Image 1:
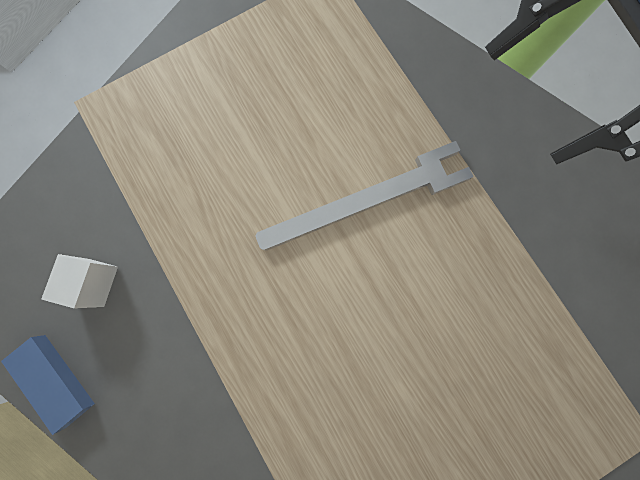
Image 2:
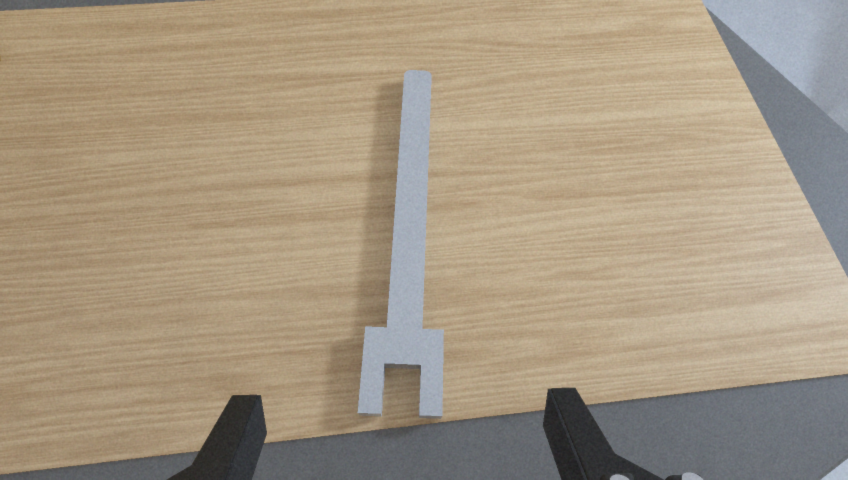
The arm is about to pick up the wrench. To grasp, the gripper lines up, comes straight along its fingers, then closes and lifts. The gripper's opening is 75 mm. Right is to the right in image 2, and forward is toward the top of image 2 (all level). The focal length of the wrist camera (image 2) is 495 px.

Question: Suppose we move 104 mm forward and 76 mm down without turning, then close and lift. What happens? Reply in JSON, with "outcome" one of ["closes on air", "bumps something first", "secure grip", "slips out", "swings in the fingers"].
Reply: {"outcome": "secure grip"}

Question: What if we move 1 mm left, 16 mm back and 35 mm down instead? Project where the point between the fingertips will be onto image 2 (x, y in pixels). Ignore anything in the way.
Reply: (401, 478)

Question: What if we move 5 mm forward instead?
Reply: (407, 391)

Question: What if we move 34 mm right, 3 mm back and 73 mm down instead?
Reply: (491, 443)

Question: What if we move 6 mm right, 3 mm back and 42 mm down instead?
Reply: (423, 436)

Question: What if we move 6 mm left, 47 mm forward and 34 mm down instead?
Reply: (392, 288)

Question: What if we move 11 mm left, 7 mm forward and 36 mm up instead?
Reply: (355, 350)
